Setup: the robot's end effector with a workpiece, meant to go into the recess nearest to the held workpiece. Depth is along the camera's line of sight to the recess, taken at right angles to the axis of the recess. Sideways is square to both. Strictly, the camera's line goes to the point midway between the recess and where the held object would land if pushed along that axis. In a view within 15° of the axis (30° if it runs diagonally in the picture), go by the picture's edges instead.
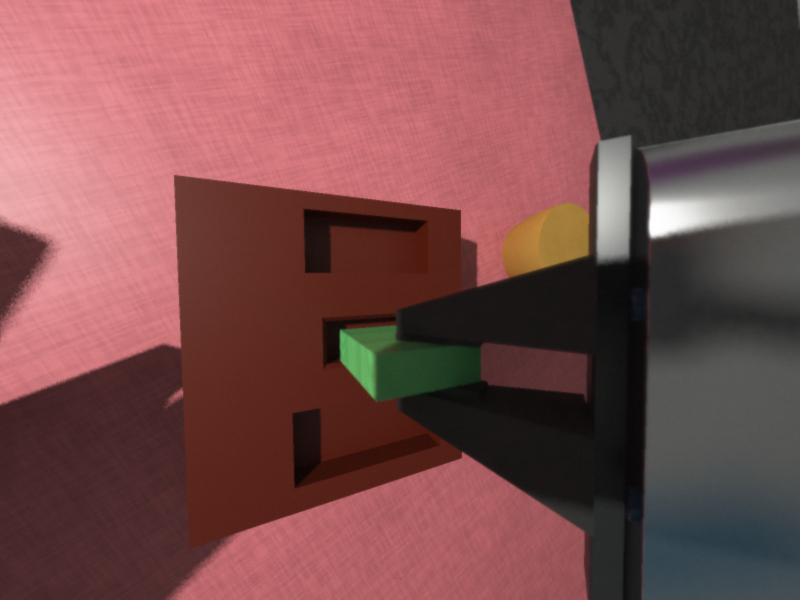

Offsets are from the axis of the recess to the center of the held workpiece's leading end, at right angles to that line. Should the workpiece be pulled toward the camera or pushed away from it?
pulled
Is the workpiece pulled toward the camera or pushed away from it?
pushed
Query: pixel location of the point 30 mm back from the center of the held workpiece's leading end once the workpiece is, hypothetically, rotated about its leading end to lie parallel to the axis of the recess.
[418, 360]
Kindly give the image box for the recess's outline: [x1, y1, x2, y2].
[326, 316, 414, 365]
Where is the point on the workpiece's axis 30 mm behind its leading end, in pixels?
[418, 361]
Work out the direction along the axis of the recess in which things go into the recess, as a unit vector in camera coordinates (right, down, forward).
[-0.44, -0.03, 0.90]
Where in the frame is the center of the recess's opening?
[373, 339]
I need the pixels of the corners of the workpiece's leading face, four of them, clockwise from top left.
[339, 329], [416, 323], [416, 350], [340, 360]
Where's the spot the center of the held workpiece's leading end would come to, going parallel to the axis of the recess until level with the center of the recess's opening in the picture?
[376, 338]
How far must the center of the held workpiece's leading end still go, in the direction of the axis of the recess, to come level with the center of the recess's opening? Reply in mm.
5 mm
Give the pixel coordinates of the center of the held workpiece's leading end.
[380, 341]
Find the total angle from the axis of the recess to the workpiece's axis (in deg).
0.3°
